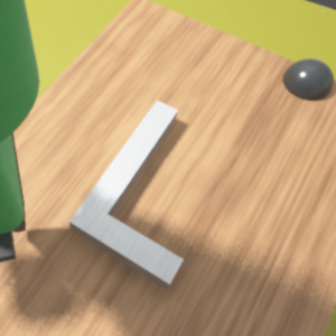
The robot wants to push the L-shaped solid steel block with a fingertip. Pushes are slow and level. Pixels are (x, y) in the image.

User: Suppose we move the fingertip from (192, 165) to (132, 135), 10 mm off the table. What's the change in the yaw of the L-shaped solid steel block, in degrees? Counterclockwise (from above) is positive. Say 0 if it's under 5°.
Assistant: 19
